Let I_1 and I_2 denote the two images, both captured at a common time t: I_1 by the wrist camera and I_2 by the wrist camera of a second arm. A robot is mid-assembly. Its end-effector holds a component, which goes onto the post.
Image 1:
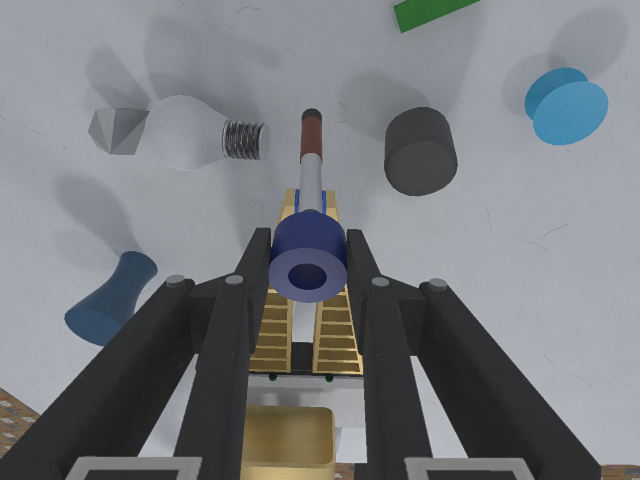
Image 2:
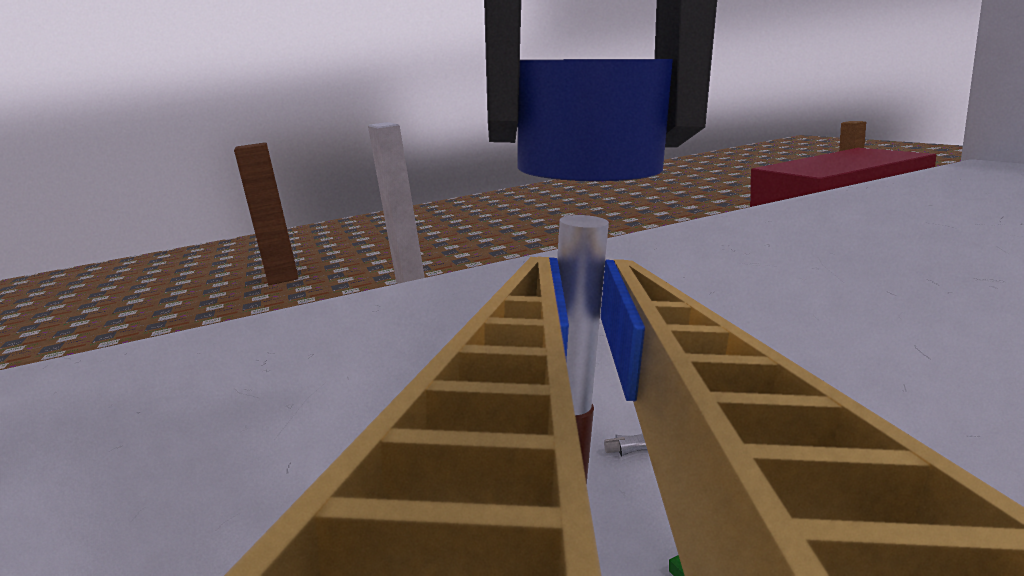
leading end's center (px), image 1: (309, 239)
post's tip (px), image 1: (310, 218)
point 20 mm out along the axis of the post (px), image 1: (309, 253)
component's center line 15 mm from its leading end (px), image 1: (308, 267)
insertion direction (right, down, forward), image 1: [-0.01, -0.68, 0.74]
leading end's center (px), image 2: (589, 168)
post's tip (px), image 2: (584, 221)
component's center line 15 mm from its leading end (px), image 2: (592, 86)
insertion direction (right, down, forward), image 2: [-0.03, 0.93, 0.36]
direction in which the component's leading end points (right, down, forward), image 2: [0.00, 0.94, 0.35]
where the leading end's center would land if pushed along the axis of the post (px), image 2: (584, 222)
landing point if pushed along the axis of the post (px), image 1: (310, 221)

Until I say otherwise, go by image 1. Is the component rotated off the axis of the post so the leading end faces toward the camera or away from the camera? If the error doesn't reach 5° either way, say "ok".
ok

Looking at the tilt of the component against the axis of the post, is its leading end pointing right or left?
right

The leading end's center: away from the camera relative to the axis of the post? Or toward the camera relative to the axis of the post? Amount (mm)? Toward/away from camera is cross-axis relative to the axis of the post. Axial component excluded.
away, 2 mm

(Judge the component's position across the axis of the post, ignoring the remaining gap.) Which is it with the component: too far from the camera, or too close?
Too far from the camera, 2 mm.
